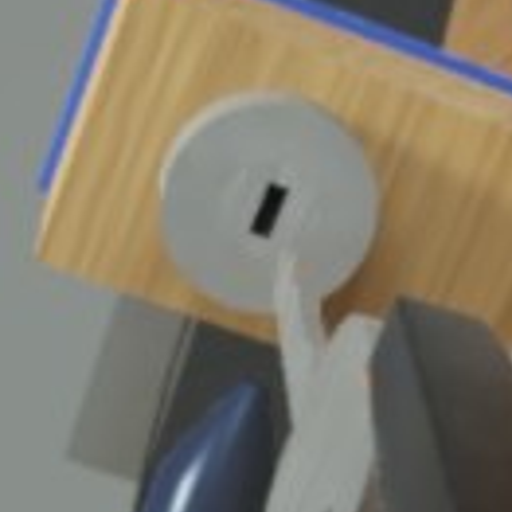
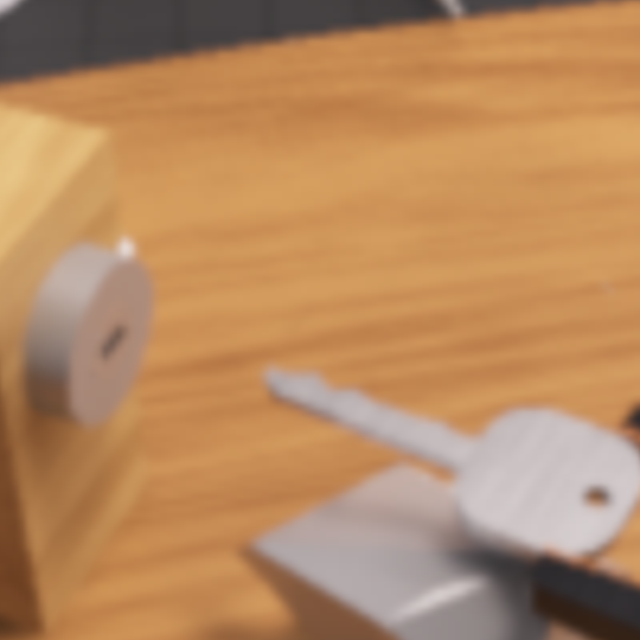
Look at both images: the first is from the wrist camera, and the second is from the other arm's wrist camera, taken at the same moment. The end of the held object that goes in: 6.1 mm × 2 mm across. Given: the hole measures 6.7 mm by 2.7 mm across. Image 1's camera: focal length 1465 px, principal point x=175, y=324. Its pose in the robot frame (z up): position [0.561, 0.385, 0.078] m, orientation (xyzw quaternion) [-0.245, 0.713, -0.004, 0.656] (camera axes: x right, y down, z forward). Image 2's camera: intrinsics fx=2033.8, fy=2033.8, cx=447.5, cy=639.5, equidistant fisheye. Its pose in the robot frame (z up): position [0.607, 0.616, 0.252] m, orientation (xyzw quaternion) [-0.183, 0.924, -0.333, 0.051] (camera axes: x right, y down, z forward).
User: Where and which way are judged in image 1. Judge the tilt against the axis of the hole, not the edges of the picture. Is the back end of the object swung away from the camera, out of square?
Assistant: Yes
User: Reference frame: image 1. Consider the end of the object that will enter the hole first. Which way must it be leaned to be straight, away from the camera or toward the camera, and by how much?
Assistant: Away from the camera, 4°
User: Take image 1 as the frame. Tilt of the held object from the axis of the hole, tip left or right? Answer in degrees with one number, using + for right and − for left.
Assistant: 2
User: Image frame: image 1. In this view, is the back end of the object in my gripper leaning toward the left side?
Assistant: Yes
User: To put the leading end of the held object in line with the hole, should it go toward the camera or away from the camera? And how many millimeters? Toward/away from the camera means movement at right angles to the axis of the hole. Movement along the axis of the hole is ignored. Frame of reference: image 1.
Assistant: 2 mm away
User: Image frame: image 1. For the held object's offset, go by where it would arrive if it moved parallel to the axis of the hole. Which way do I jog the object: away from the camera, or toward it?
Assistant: away
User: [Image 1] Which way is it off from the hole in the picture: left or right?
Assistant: Right
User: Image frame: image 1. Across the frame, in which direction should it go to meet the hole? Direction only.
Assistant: left
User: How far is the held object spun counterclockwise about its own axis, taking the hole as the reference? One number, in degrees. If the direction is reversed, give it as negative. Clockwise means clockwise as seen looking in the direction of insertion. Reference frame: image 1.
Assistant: 3
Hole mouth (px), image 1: x=269, y=210
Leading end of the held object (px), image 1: x=290, y=258
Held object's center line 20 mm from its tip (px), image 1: x=305, y=341
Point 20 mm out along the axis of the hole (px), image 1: x=283, y=260
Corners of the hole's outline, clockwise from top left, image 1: x=269, y=181, x=290, y=188, x=268, y=239, x=248, y=231
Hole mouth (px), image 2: x=112, y=342
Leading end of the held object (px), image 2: x=267, y=376
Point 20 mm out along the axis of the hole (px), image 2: x=232, y=377
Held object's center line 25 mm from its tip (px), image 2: x=419, y=435
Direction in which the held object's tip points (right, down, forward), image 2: [-0.89, -0.37, 0.26]
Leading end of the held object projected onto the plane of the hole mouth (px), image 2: x=118, y=332
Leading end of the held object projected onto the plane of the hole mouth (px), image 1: x=271, y=195
